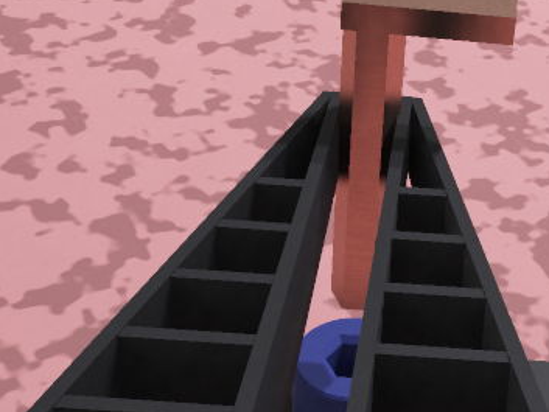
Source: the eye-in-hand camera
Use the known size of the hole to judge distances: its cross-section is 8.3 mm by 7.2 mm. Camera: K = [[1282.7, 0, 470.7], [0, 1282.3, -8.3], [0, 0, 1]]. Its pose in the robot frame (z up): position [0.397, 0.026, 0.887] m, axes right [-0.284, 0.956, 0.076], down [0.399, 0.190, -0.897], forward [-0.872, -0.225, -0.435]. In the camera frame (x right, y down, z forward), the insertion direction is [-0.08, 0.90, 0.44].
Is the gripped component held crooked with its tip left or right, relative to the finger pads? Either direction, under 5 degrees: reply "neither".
neither

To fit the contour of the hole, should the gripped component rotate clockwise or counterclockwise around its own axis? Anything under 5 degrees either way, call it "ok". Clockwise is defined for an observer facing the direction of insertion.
ok

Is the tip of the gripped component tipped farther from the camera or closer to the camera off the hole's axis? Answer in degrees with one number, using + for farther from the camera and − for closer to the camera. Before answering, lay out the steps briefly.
Tip at (358, 294)
30 mm back along its center line: (368, 127)
If it were straight, that would be at (367, 116)
The difference has a component of 10.9 px closer to the camera
At about 4.01 px/mm, that's 10.9 / 4.01 = 2.7 mm
Its upper end leans asin(2.7 / 30) = 5° that way, so its tip points farther from the camera
Answer: 5

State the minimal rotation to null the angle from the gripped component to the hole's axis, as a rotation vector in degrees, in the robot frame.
[2, -5, 0]

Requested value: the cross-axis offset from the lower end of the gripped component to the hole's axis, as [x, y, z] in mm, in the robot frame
[-0.5, -0.5, 0.0]

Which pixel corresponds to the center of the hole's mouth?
(353, 356)

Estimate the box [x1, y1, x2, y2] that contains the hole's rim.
[327, 338, 380, 373]

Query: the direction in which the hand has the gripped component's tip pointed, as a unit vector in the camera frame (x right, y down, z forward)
[-0.09, 0.85, 0.51]

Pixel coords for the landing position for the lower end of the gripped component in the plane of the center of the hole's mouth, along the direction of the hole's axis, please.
(355, 358)
